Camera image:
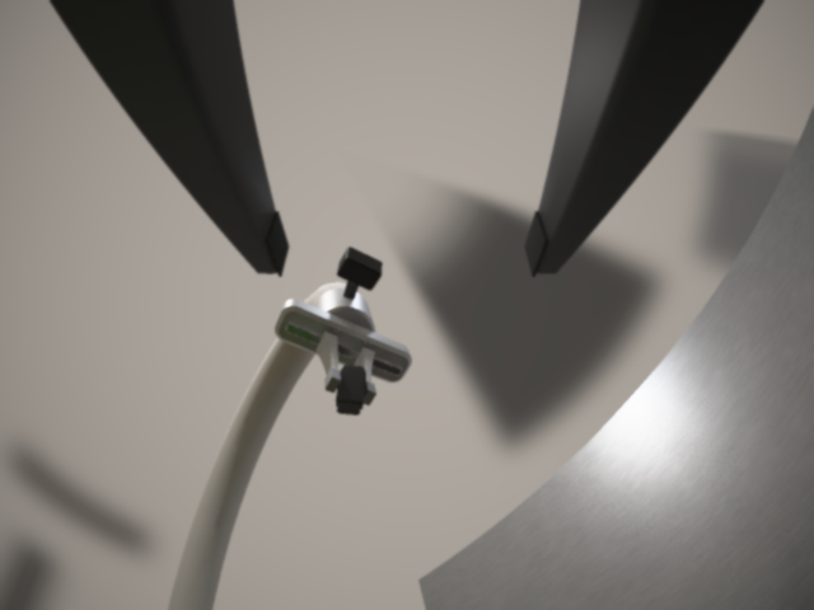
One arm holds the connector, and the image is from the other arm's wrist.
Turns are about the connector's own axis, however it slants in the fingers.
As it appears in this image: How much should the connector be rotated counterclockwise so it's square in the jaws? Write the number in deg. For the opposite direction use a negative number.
-26
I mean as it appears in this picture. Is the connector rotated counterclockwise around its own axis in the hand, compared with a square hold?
Yes
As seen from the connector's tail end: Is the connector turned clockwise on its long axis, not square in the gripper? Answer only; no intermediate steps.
Yes
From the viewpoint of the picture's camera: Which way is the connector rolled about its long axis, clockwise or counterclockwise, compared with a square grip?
Counterclockwise
